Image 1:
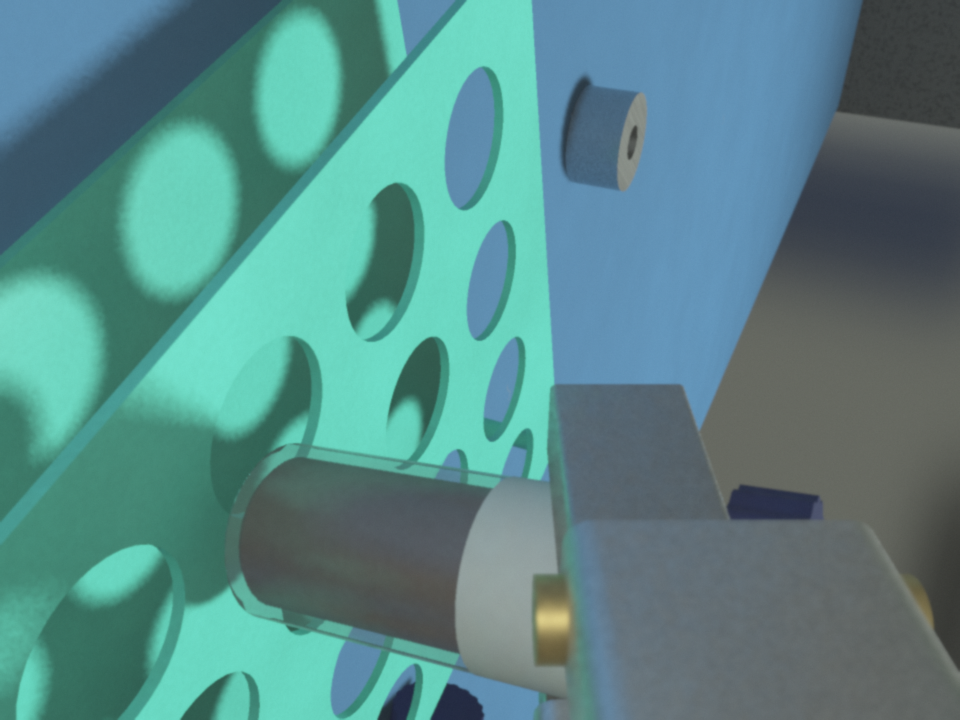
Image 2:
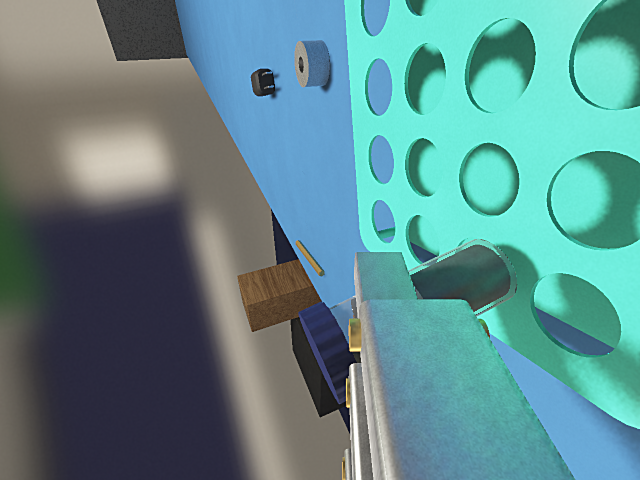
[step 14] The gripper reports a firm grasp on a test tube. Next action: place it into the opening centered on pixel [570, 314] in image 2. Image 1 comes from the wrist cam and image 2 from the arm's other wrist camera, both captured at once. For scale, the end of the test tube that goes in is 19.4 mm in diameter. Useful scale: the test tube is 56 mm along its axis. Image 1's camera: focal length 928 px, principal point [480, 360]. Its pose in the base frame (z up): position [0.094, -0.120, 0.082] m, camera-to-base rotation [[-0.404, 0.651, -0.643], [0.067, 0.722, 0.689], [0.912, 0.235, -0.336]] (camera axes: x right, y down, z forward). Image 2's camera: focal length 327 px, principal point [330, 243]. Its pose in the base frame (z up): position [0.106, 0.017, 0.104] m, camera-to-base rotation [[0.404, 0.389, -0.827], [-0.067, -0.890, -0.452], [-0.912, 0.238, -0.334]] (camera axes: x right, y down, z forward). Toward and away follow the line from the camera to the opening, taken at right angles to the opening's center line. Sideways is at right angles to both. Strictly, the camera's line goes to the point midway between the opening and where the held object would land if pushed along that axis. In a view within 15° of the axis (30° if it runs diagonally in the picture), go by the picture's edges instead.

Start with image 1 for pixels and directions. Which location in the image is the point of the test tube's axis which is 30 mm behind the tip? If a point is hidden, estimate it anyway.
[524, 579]
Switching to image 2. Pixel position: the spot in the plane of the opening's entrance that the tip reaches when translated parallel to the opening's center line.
[503, 263]
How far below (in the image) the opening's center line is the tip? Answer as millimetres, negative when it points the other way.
-18.4
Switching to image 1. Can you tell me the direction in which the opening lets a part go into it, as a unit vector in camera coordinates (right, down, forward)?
[-0.91, -0.24, 0.34]
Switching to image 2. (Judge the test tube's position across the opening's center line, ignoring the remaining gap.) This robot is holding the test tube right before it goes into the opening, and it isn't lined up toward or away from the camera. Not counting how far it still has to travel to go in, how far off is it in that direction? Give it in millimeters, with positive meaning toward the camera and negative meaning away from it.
-10.3 mm
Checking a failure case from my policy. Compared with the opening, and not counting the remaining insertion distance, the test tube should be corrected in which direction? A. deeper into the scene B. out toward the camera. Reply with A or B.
B
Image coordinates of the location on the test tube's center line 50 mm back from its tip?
[339, 345]
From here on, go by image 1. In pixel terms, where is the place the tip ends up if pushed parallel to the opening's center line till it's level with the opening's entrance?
[242, 516]
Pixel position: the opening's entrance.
[109, 653]
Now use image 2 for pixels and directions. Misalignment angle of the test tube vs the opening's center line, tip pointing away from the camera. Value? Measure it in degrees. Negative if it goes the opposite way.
-9
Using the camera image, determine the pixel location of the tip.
[491, 268]
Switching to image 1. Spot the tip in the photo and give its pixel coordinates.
[277, 528]
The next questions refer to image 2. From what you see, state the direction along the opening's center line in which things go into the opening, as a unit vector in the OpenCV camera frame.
[0.91, -0.24, 0.33]
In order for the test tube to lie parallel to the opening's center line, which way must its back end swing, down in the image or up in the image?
Up
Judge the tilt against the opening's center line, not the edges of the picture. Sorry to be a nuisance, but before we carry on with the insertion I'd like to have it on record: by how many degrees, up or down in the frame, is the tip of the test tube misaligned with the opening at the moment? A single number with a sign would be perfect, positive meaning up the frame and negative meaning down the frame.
+5°
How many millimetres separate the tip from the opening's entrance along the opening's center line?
4.7 mm
